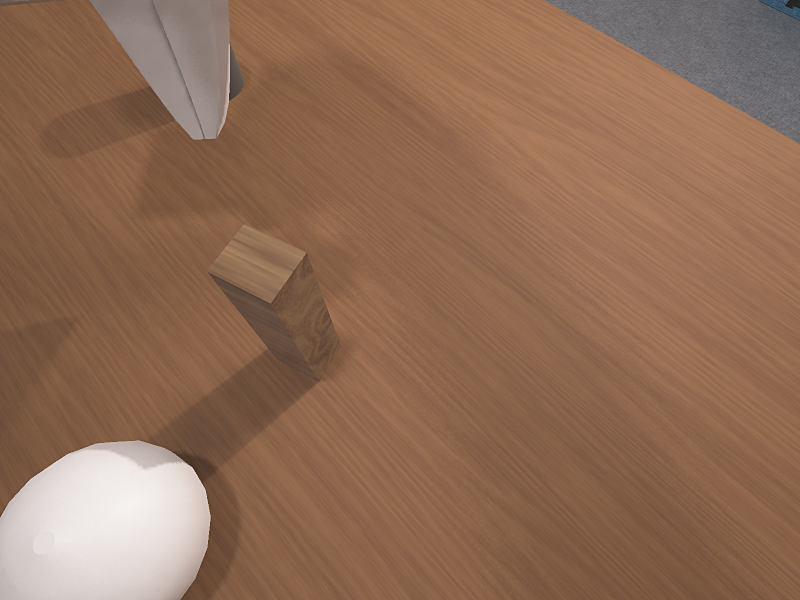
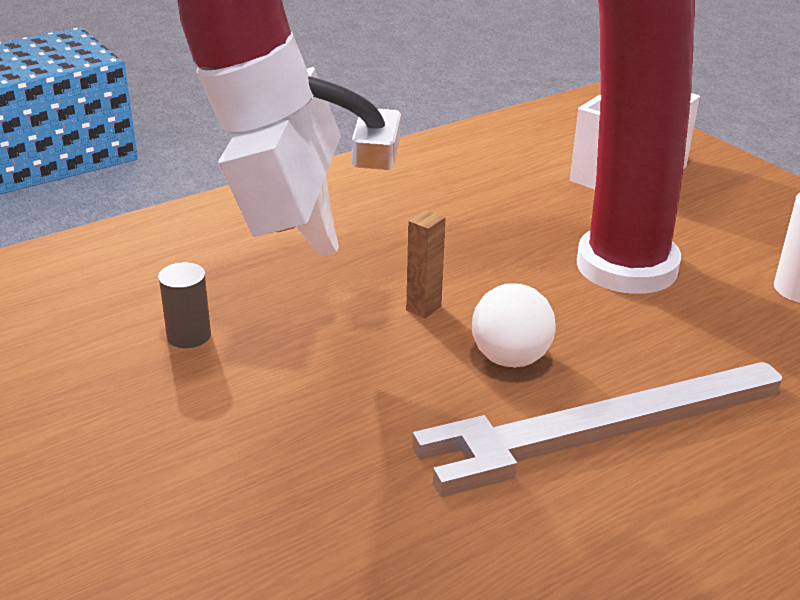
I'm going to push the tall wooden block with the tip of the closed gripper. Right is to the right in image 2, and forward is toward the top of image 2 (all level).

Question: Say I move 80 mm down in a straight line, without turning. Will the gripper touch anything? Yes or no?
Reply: Yes
